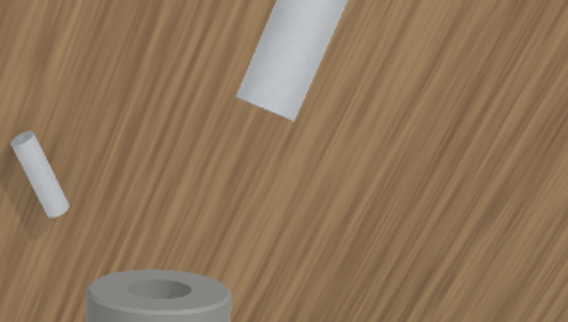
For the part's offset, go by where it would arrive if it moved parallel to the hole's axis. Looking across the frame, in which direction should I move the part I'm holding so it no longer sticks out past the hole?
To the left.
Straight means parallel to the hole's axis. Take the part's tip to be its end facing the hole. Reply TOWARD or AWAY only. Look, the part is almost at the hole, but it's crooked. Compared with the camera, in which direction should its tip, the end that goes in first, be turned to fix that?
AWAY
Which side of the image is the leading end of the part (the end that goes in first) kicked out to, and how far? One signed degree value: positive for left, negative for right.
20°
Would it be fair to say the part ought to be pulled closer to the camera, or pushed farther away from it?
pulled
